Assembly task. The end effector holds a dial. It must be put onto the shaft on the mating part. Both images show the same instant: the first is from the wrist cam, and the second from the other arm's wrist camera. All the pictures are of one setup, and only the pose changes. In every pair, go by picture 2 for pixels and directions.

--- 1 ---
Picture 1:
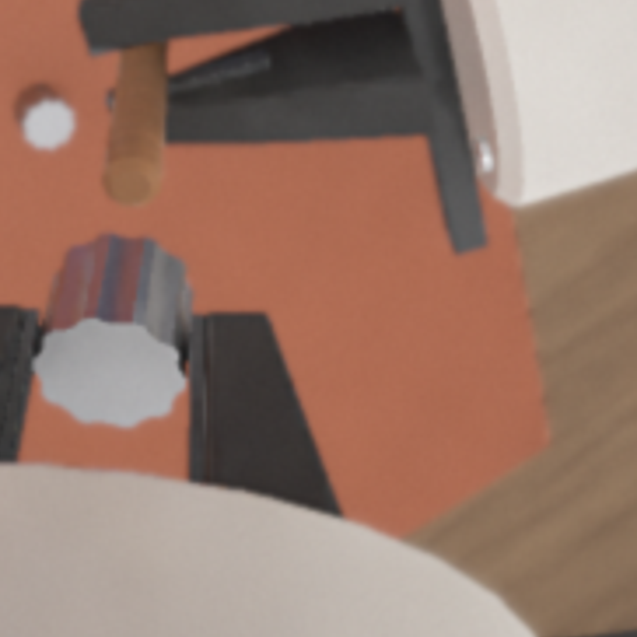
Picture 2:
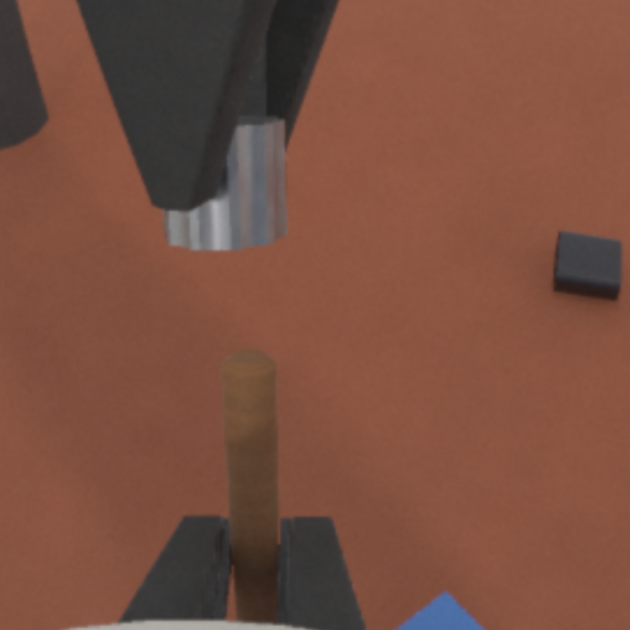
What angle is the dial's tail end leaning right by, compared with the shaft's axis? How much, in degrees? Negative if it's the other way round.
-0.8
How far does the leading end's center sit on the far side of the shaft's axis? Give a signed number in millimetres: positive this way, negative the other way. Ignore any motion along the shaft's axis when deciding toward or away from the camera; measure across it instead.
1
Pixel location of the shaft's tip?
(248, 356)
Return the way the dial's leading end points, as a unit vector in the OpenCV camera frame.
[0.02, 0.97, 0.23]

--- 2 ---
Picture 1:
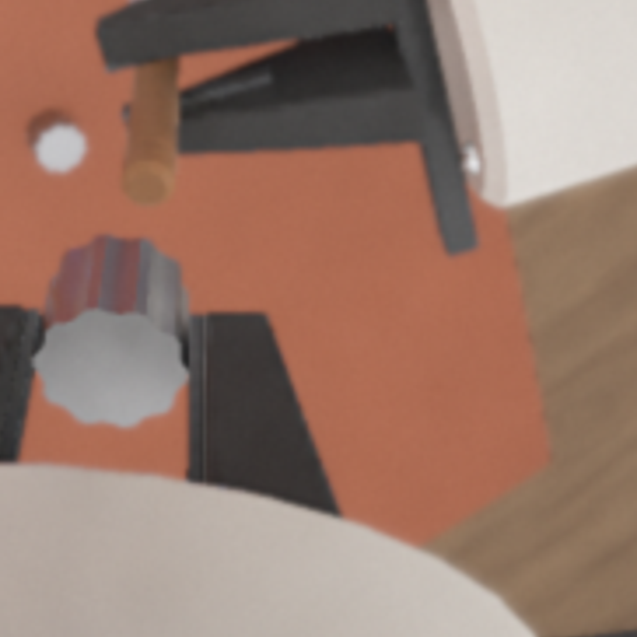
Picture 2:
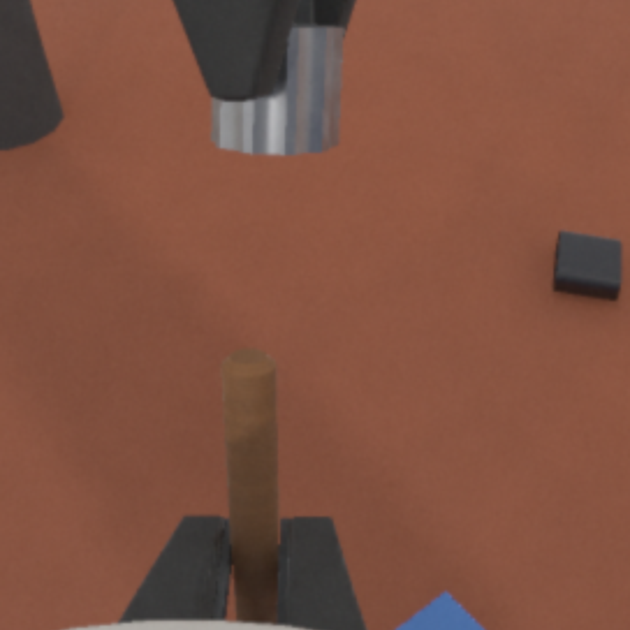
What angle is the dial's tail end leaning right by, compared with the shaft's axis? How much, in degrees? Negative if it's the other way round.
1.8
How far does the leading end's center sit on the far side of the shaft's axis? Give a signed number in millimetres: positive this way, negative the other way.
1
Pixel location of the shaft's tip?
(248, 356)
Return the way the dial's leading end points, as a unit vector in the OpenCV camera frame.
[-0.03, 0.96, 0.29]
